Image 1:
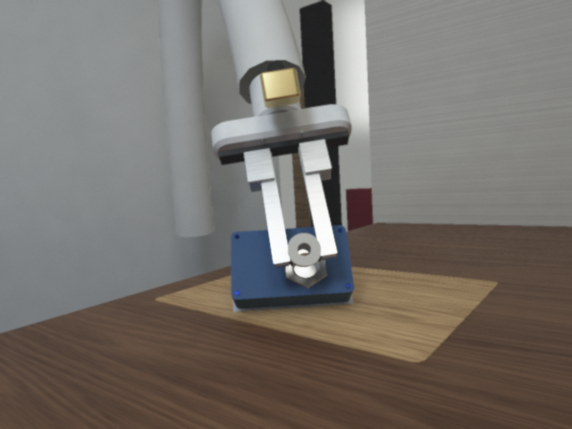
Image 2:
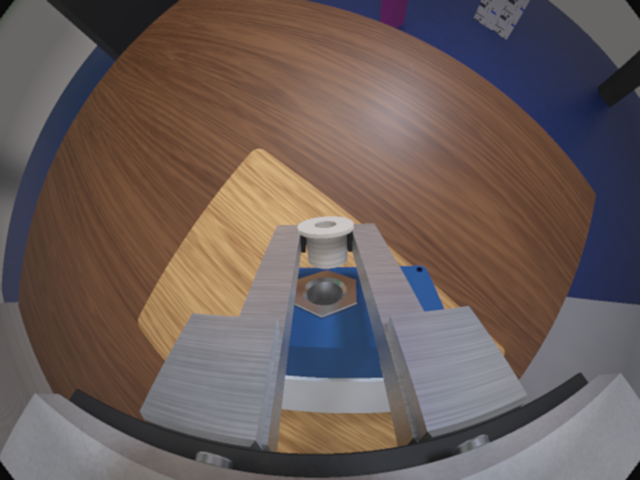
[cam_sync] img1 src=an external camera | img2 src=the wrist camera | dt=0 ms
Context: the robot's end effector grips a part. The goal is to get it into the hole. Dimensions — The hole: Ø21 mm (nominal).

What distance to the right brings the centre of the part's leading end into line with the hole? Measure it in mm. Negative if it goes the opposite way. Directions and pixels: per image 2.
-2.7
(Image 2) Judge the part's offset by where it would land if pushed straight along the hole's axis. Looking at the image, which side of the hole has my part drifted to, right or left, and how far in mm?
Right, 2.7 mm
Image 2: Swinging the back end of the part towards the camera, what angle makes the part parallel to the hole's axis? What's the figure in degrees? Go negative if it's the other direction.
6
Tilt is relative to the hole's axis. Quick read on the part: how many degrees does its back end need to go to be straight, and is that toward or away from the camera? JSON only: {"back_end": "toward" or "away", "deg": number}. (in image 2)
{"back_end": "toward", "deg": 6}
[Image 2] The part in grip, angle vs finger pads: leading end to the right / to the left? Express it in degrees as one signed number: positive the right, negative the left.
3
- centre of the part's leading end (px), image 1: (303, 256)
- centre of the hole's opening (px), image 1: (305, 265)
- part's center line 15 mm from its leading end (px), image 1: (304, 250)
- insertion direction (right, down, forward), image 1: [0.01, 0.48, 0.88]
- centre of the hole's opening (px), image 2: (324, 290)
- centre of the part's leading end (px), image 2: (327, 259)
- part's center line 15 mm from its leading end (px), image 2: (326, 231)
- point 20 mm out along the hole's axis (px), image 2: (322, 261)
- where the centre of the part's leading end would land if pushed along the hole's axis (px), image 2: (329, 290)
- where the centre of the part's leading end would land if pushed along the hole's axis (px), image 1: (302, 265)
